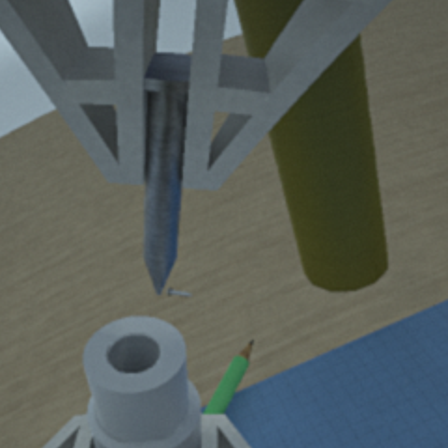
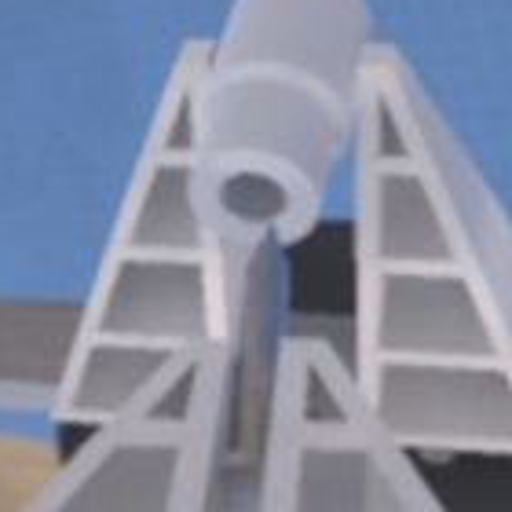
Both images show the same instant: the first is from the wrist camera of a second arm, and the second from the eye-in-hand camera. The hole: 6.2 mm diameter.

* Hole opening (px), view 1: (133, 352)
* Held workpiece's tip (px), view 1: (158, 293)
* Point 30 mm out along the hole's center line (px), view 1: (97, 111)
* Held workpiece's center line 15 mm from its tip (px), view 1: (163, 178)
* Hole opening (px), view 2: (252, 199)
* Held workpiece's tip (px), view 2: (272, 225)
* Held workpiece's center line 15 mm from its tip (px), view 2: (259, 364)
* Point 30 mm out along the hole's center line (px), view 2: (180, 478)
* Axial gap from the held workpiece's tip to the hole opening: 6.3 mm
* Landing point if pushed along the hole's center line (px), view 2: (284, 175)
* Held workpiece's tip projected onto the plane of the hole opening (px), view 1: (162, 332)
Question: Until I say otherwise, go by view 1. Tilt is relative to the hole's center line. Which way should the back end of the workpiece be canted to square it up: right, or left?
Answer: It should be canted left.
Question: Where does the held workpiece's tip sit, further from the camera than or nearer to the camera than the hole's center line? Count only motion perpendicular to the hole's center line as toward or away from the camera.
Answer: Further
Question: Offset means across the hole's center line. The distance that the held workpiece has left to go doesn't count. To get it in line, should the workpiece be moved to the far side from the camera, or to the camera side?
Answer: To the camera side, 2.6 mm.
